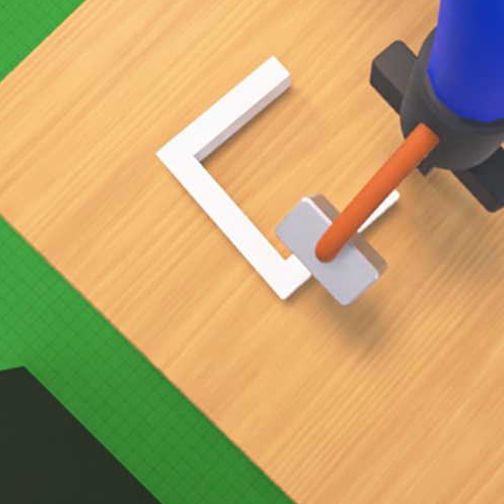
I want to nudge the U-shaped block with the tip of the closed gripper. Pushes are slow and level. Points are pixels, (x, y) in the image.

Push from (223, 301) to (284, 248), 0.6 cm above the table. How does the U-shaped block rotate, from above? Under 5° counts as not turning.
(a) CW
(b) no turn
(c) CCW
c
